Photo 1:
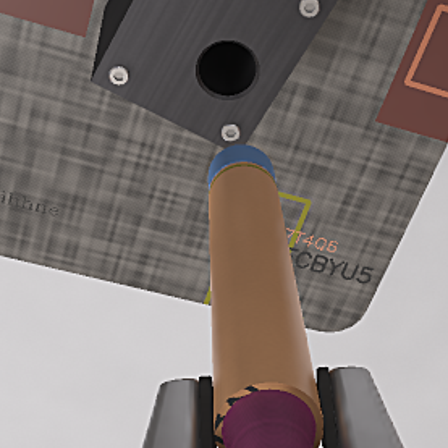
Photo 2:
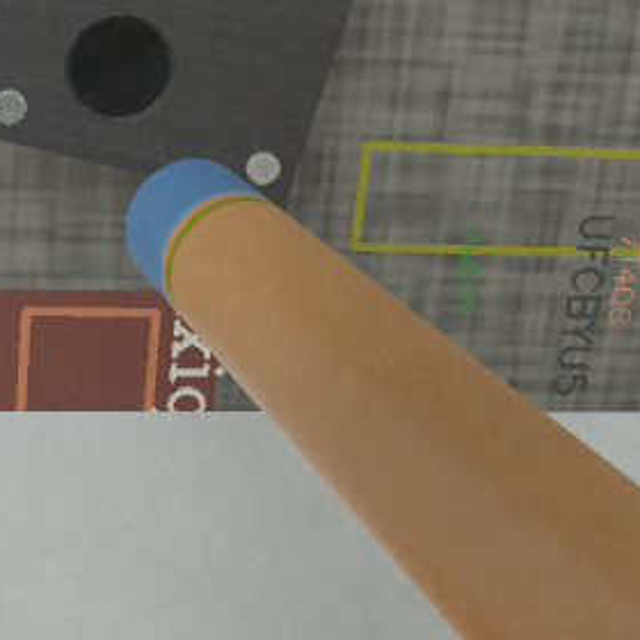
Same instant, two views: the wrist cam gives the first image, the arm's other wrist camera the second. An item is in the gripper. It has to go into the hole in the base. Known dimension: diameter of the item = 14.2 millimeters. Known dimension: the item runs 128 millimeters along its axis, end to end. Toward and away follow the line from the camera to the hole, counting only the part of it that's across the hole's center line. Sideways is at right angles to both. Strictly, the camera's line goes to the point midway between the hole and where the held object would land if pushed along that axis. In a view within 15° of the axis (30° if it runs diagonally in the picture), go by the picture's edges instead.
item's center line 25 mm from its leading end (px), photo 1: (245, 216)
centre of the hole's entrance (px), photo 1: (227, 70)
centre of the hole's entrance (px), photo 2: (120, 70)
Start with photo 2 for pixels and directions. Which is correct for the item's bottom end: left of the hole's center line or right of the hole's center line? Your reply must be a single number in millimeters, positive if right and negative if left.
0.3
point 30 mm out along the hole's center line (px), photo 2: (147, 134)
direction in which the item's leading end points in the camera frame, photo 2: [-0.31, -0.20, 0.93]
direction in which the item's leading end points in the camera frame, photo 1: [-0.05, -0.45, 0.89]
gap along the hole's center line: 54.5 mm
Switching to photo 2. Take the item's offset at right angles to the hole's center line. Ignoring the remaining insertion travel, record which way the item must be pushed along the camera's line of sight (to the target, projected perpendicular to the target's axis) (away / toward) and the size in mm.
Toward, 1.9 mm
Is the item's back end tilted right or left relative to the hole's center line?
right
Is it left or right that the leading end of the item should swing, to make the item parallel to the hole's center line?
right
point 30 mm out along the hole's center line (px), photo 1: (230, 125)
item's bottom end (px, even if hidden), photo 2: (185, 220)
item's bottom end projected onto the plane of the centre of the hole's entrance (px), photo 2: (127, 80)
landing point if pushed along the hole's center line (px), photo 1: (234, 68)
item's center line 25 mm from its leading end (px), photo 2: (281, 310)
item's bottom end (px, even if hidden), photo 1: (241, 175)
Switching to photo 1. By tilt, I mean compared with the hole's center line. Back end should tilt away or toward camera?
away
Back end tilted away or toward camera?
toward
